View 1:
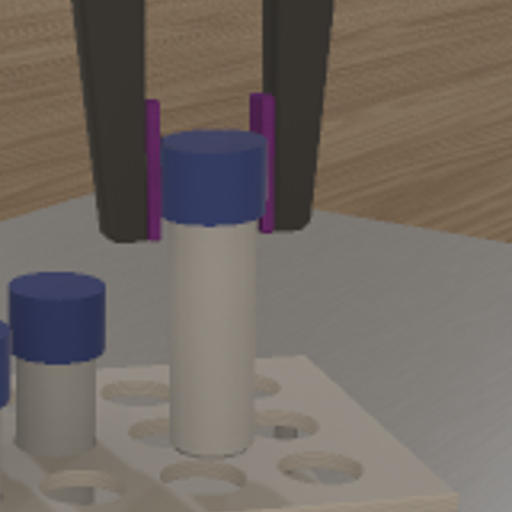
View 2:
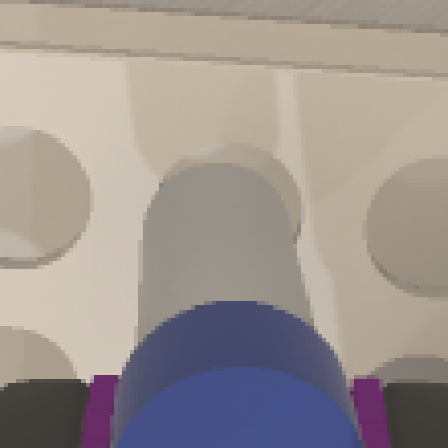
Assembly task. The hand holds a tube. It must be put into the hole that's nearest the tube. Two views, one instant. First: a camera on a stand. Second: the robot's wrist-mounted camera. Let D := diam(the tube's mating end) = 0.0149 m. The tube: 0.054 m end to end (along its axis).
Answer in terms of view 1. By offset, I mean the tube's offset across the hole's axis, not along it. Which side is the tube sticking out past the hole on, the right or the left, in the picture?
right

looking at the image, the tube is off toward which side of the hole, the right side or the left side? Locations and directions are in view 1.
the right side

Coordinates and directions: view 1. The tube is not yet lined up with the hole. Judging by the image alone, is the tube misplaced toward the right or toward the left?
Toward the right

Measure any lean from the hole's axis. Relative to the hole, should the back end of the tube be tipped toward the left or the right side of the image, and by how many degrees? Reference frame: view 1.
Toward the right side, 2 degrees

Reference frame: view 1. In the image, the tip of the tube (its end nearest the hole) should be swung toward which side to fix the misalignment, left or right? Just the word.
left
